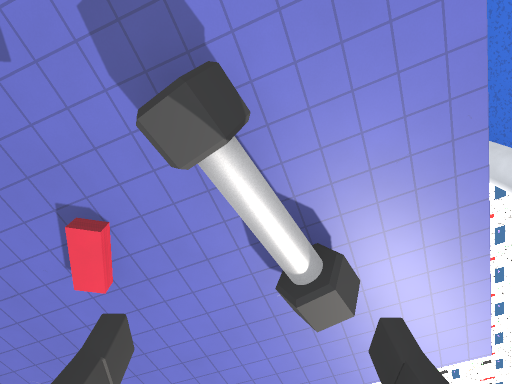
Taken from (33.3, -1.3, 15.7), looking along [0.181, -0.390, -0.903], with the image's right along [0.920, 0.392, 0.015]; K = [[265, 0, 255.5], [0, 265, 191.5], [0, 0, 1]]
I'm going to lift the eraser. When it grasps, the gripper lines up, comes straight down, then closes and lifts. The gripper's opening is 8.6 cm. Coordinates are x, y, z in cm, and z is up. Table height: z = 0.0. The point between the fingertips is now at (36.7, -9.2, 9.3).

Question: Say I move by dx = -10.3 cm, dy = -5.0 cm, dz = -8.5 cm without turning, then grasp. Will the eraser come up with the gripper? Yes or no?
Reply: Yes

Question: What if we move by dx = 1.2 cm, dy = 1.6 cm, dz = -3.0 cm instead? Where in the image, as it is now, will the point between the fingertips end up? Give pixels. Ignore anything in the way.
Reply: (291, 256)

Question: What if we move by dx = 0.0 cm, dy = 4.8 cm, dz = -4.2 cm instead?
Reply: (297, 173)

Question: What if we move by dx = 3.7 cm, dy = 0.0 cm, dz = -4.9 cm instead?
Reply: (315, 269)

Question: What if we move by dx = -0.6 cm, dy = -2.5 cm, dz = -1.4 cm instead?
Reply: (217, 336)

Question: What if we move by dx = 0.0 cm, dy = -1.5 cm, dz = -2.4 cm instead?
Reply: (240, 307)

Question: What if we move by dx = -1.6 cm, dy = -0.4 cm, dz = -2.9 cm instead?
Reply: (217, 270)
